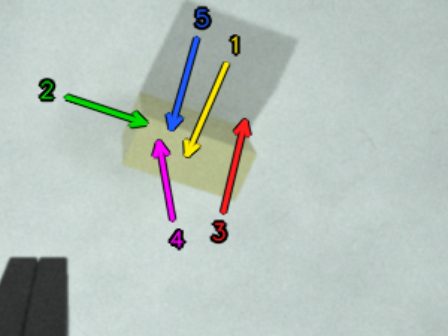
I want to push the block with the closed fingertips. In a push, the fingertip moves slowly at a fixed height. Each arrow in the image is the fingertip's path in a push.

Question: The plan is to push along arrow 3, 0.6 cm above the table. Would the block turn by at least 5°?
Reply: Yes.

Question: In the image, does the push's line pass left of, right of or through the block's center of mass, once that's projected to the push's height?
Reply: Right of it

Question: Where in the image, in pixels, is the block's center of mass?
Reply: (185, 144)

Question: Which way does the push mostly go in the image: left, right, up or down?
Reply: up

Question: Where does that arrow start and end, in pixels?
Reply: From (223, 211) to (244, 121)
